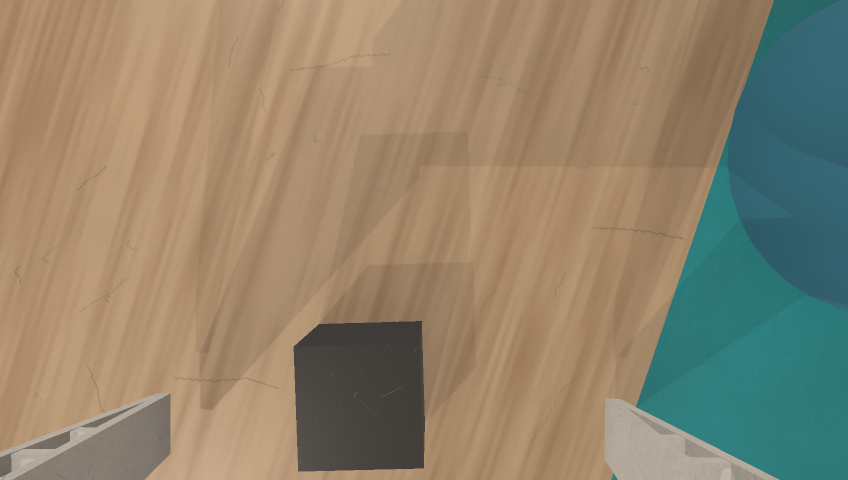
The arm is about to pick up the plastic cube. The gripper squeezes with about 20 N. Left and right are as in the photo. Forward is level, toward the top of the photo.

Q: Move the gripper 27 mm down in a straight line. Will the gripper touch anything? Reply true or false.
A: true
